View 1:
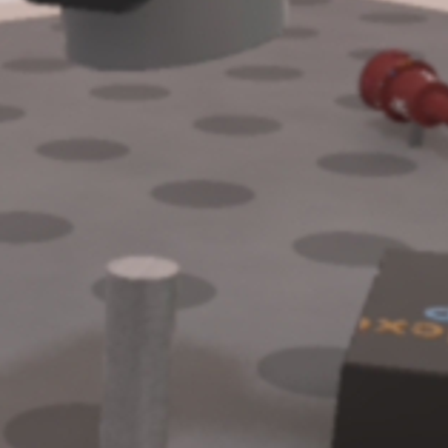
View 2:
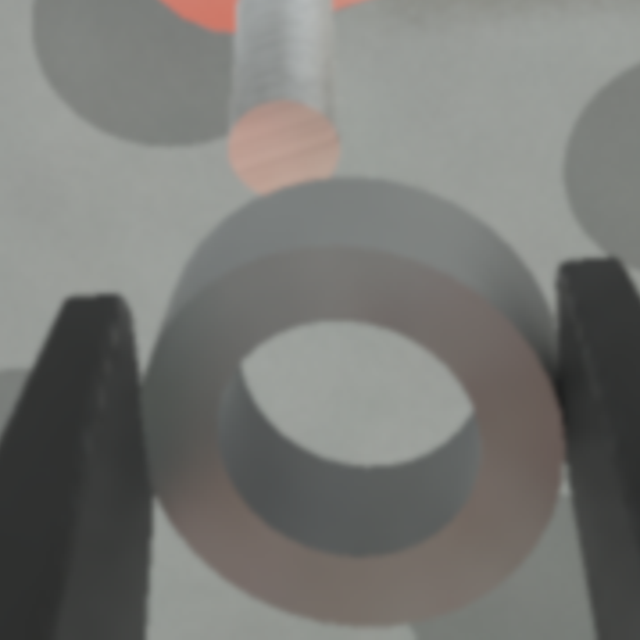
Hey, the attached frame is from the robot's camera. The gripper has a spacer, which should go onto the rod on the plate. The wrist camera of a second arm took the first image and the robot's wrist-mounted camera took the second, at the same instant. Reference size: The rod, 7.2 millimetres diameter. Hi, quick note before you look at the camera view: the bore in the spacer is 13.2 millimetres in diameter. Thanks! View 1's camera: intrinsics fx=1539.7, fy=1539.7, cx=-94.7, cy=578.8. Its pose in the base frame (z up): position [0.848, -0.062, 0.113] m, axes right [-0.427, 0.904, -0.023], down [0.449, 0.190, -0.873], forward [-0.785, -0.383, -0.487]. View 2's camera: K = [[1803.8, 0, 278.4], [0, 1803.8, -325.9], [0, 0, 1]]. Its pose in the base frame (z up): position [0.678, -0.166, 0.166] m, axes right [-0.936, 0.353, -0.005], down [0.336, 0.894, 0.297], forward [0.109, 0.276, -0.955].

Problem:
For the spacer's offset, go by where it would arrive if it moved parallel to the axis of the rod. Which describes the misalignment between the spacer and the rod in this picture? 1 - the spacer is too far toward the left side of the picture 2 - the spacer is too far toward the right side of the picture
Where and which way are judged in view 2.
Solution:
2

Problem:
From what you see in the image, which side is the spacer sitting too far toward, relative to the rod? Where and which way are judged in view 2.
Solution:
The right

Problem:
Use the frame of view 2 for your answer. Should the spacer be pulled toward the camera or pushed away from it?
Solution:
pushed

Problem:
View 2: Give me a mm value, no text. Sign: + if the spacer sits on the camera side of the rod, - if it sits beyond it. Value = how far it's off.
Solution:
0.6

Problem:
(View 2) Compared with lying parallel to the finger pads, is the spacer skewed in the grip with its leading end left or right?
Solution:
right

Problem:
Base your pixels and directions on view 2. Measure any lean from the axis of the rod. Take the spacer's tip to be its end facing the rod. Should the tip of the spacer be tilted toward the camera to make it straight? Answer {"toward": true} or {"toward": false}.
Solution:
{"toward": true}

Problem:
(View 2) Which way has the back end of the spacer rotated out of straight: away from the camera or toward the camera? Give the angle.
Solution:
Toward the camera, 5°

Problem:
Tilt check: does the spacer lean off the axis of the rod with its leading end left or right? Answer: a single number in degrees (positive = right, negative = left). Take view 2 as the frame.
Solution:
7

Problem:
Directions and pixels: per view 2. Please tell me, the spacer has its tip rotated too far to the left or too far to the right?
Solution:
Too far to the right.

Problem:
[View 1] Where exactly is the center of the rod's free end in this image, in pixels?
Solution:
[143, 267]

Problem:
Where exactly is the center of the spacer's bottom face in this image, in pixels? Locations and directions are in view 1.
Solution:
[175, 40]

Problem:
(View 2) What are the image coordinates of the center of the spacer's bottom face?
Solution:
[361, 356]

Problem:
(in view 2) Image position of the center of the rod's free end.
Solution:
[283, 149]

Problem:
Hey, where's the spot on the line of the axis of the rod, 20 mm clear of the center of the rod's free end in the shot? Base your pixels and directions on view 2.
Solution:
[283, 350]

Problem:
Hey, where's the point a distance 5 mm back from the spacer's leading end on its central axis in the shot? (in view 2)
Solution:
[352, 413]

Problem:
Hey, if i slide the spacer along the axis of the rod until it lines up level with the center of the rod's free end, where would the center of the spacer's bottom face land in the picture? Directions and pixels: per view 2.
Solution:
[348, 139]

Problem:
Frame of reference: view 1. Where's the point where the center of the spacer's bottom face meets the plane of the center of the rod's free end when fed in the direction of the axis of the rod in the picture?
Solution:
[162, 256]

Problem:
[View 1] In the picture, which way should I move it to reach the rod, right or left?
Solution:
left

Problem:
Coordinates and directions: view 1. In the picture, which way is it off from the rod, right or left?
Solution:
right
